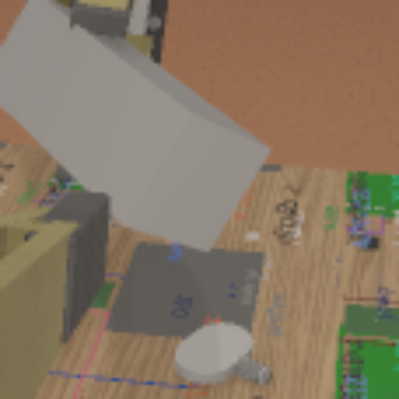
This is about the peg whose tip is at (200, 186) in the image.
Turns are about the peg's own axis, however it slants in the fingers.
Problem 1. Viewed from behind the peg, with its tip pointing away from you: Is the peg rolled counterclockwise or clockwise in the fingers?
counterclockwise
